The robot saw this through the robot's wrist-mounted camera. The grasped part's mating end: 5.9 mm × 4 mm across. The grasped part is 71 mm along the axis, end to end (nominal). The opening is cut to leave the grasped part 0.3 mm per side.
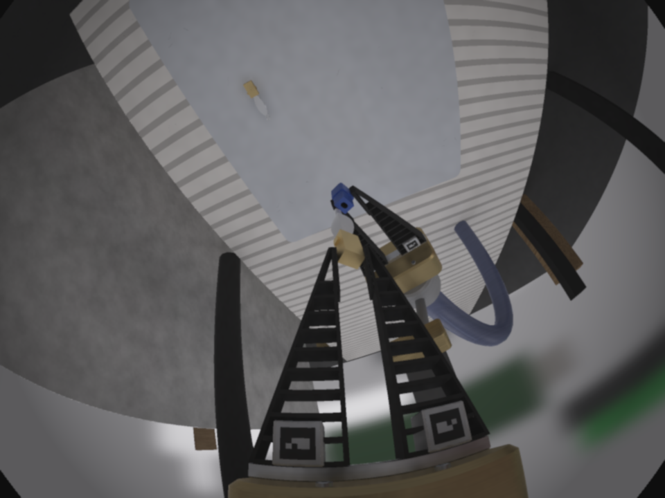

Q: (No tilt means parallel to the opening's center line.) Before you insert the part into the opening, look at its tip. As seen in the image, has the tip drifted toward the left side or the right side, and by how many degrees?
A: The left side, 4 degrees

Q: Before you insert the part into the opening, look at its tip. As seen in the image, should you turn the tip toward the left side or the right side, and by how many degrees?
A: The right side, 4 degrees

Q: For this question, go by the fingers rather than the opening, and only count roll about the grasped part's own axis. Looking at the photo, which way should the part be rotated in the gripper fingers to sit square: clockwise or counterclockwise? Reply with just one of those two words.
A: counterclockwise

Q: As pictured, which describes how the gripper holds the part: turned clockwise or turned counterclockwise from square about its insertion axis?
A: It's held turned clockwise from square.

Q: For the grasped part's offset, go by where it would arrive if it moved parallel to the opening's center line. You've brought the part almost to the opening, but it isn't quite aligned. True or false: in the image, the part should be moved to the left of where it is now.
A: False

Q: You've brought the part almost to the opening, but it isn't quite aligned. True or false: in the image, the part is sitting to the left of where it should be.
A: True

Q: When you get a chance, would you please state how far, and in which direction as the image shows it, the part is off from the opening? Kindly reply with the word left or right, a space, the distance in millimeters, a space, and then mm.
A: left 6.3 mm

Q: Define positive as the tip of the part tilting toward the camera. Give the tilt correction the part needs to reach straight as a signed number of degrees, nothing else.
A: 9

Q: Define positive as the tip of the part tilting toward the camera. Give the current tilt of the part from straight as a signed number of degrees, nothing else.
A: -9

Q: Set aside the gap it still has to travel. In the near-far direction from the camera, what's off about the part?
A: It's too far from the camera.

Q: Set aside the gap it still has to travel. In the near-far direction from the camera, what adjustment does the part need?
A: Move it nearer the camera.
